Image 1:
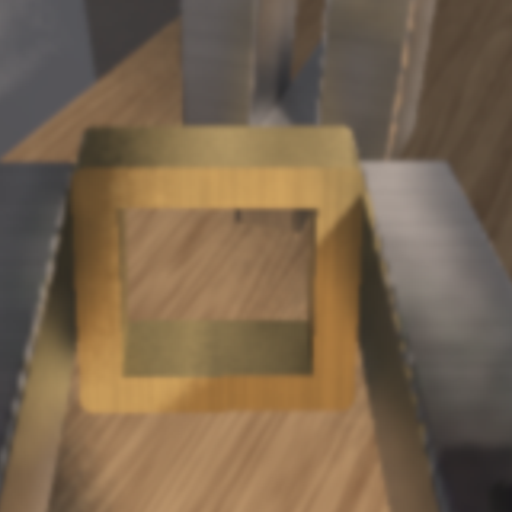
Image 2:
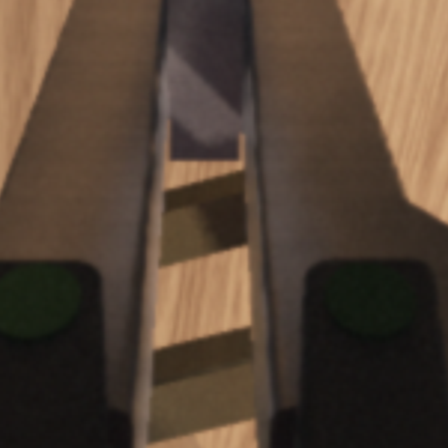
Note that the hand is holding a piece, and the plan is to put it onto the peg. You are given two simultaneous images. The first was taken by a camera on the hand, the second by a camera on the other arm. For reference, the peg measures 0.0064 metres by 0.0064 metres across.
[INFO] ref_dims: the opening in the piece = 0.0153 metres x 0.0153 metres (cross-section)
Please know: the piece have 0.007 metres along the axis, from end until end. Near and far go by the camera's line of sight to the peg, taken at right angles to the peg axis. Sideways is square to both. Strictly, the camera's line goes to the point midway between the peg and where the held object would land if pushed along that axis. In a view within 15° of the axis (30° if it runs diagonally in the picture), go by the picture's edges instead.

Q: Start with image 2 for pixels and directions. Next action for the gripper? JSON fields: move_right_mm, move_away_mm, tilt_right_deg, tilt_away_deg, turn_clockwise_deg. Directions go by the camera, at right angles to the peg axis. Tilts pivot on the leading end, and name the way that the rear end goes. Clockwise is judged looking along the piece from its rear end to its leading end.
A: {"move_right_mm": 0.4, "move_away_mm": 3.1, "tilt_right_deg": -20, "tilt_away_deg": 1, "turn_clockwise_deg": 0}

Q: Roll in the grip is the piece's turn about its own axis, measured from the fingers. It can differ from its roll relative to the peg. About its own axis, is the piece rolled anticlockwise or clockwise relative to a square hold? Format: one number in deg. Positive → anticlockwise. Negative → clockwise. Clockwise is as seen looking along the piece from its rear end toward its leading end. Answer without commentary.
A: 0
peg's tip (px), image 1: (265,202)
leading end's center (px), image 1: (217,242)
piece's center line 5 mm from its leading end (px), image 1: (217,278)
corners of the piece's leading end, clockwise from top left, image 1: (81,124), (352,123), (344,353), (90,354)
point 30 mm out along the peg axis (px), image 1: (134,418)
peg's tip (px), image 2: (205,140)
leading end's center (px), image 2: (200,265)
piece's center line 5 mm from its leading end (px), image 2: (218,301)
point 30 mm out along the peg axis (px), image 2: (203,364)
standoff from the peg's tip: 12.3 mm
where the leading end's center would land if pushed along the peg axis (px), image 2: (201,165)
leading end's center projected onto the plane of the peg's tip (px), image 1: (262,172)
